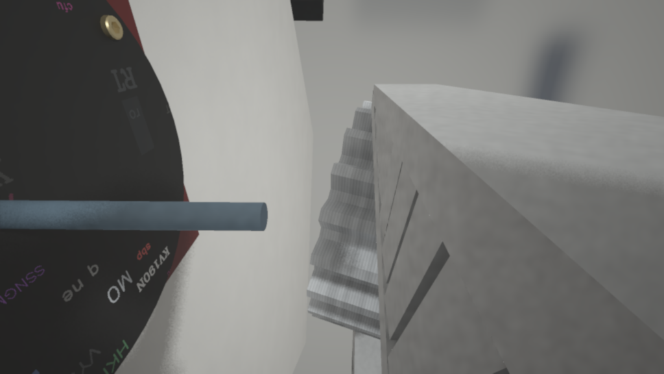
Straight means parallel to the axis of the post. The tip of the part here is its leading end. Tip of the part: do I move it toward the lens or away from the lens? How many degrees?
Toward the lens, 9.8°
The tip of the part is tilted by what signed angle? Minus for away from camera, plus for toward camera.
-9.8°
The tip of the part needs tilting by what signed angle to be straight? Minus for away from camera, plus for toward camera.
+9.8°
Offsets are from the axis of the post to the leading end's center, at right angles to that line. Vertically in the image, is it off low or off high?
High
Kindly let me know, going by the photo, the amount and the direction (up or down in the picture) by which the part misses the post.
Up, 2.2 mm
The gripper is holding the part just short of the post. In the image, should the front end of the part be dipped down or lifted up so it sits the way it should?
down
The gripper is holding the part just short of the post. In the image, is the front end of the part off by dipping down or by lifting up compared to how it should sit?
up
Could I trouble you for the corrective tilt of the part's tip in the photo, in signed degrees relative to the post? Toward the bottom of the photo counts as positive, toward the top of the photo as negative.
+14.0°
